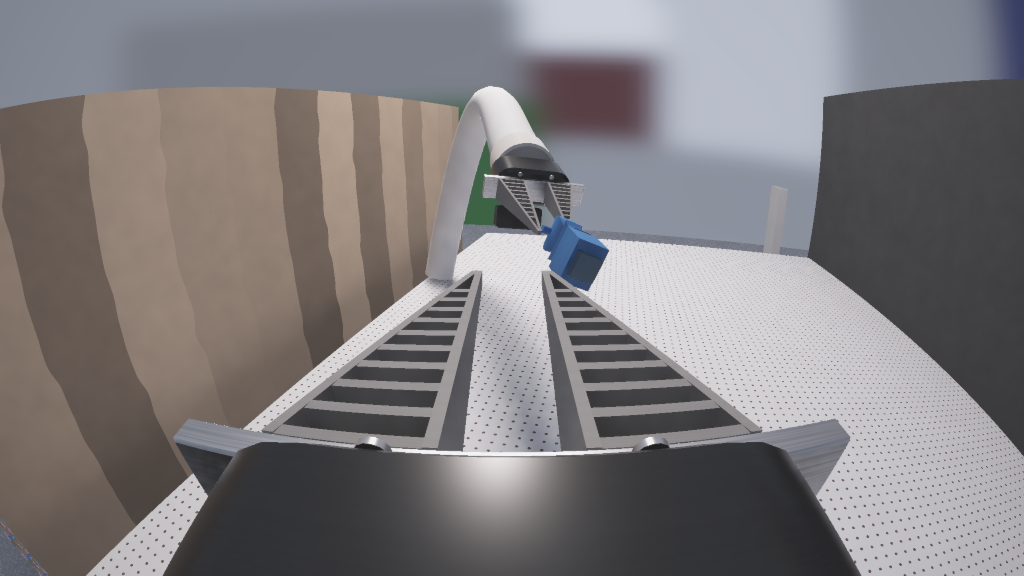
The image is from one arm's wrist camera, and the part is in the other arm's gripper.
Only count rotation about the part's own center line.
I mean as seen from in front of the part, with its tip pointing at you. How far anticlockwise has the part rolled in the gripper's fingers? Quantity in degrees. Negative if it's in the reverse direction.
-16
